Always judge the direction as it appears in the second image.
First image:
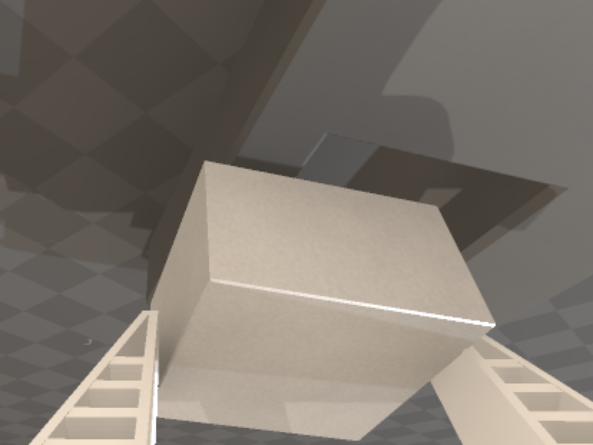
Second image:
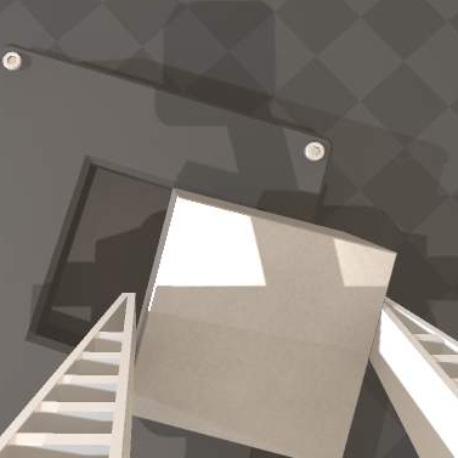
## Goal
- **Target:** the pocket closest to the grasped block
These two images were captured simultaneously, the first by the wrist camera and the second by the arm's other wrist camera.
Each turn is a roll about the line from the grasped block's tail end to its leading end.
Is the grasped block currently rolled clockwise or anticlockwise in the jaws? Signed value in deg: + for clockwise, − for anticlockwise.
+14
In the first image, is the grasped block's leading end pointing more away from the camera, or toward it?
away
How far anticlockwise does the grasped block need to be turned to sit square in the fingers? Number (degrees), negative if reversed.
+14
